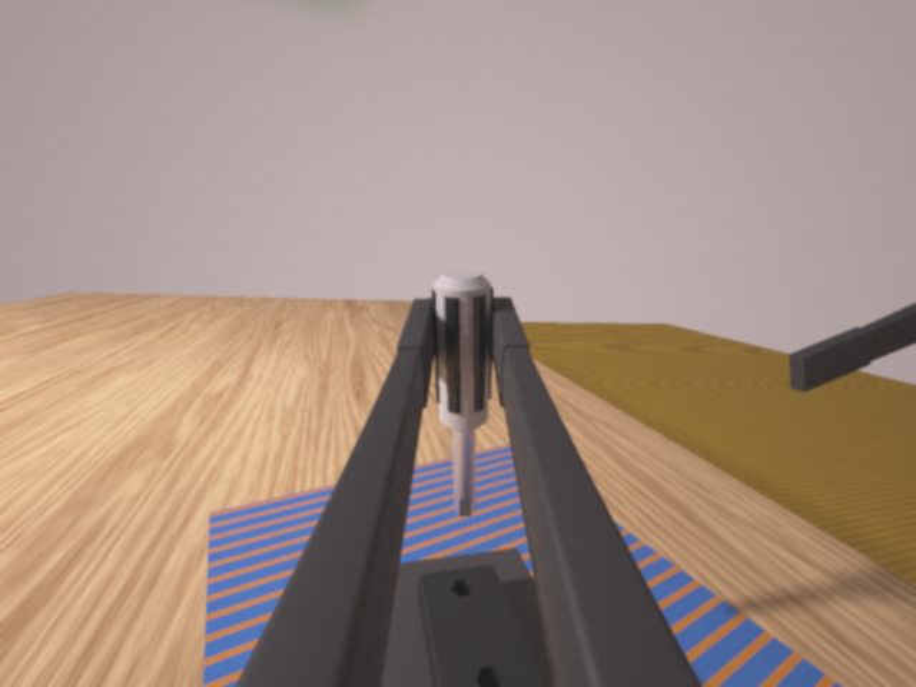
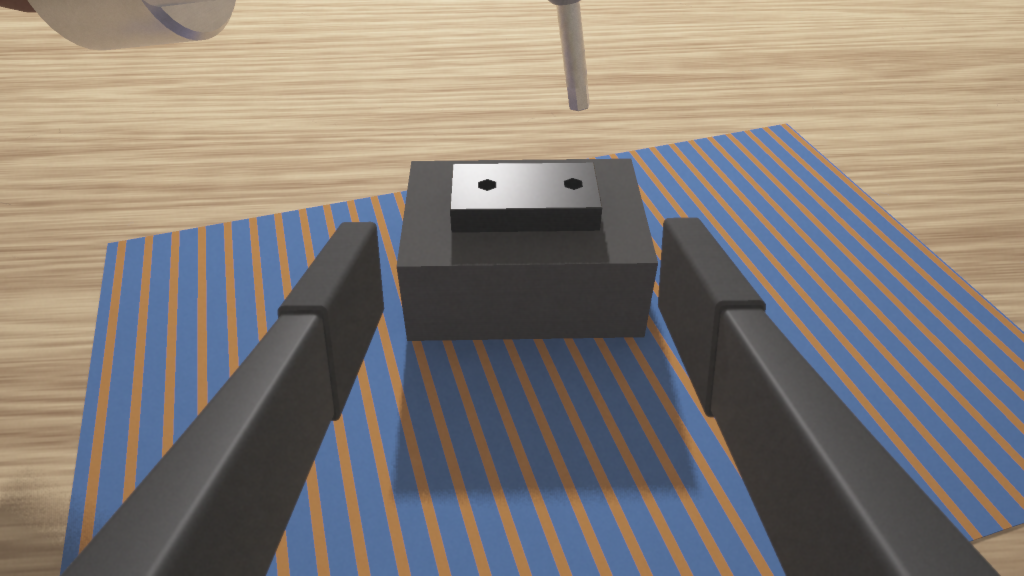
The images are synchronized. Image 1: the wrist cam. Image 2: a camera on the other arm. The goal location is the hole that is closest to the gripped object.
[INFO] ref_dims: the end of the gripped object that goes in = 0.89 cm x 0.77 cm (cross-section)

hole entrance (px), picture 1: (462, 588)
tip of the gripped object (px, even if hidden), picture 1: (465, 510)
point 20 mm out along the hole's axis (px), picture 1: (465, 547)
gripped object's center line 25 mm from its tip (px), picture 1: (464, 461)
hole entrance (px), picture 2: (573, 183)
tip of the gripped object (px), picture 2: (579, 107)
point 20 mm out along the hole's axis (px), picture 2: (576, 144)
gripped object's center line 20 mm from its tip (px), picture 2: (574, 59)
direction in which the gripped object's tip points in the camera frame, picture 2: [0.16, 0.79, 0.59]
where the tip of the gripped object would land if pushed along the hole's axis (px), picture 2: (574, 182)
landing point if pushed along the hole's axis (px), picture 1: (459, 587)
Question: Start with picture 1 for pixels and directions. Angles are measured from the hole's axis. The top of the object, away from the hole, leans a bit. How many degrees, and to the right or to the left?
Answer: 4° to the left
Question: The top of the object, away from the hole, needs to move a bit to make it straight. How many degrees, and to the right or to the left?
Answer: 4° to the right
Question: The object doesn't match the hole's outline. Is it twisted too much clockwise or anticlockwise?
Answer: clockwise
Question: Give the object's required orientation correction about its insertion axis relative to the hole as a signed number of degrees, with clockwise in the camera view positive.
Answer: -14°
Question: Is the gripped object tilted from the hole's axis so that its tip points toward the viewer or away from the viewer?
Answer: away
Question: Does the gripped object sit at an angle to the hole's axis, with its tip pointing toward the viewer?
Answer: no
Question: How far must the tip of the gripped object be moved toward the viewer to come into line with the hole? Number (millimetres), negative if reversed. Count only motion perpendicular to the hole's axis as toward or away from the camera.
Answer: 0.2
